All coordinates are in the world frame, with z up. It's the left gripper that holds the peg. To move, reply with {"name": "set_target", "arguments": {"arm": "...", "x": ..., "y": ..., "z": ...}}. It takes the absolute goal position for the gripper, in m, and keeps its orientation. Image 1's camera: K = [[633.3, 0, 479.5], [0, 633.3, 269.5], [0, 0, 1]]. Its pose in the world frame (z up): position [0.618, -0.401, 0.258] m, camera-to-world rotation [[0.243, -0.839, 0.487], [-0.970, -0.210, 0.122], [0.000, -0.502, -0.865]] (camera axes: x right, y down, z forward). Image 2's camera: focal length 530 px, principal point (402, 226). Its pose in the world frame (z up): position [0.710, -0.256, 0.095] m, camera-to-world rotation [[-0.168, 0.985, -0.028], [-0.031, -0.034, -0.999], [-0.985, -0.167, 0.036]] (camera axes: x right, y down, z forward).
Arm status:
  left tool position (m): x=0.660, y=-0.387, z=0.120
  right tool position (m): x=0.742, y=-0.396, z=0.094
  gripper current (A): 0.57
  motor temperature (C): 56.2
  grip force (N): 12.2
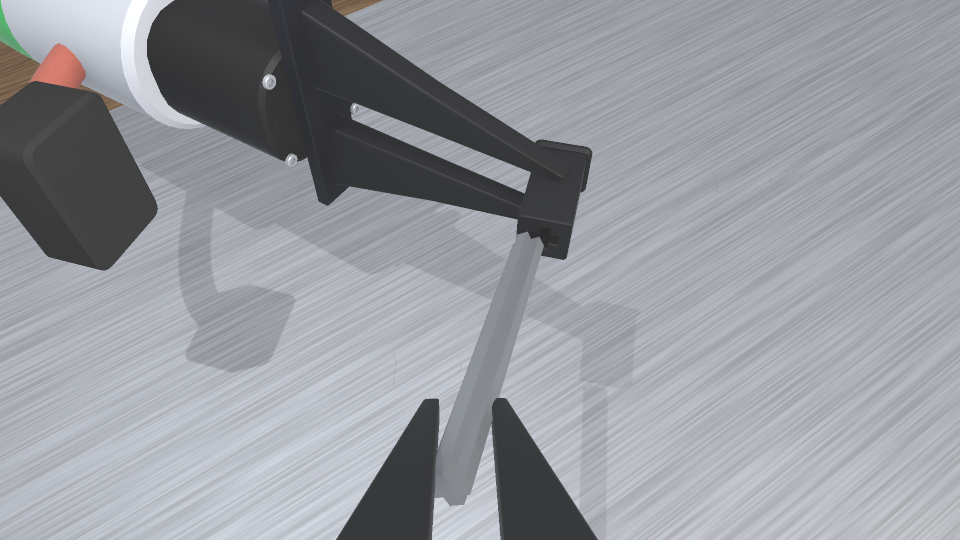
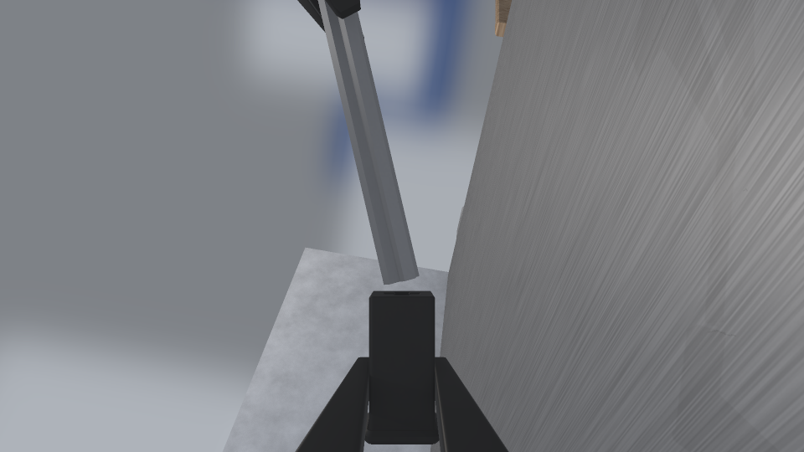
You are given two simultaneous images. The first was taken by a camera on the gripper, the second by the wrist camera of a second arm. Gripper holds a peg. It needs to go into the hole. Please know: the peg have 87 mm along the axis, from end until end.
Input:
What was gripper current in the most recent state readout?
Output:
0.57 A
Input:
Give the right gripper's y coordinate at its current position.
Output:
-0.396
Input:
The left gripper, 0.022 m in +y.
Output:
{"name": "set_target", "arguments": {"arm": "left", "x": 0.660, "y": -0.365, "z": 0.120}}
